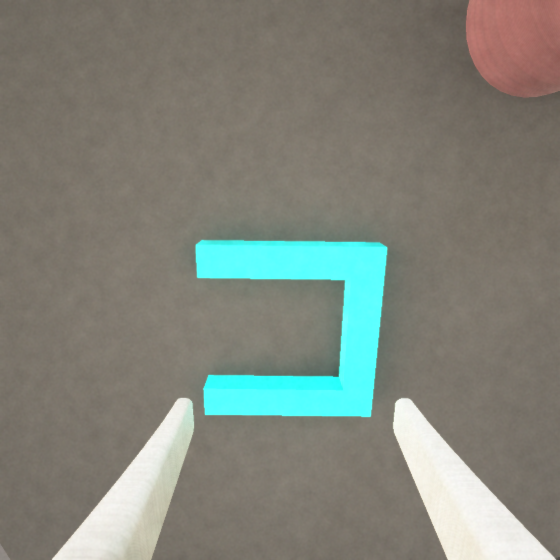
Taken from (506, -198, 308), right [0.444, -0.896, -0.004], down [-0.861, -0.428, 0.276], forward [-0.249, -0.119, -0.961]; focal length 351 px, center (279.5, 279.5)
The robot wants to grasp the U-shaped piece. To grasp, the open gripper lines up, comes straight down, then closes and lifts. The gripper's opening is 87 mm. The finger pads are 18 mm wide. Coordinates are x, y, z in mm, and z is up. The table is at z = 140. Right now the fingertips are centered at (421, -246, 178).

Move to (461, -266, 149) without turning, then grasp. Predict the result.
It's held firmly, and lifts cleanly.

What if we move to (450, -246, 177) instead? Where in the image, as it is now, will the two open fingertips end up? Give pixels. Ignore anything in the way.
(219, 360) and (429, 360)

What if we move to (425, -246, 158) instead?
(206, 381) and (386, 381)

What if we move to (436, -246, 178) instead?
(206, 387) and (412, 387)
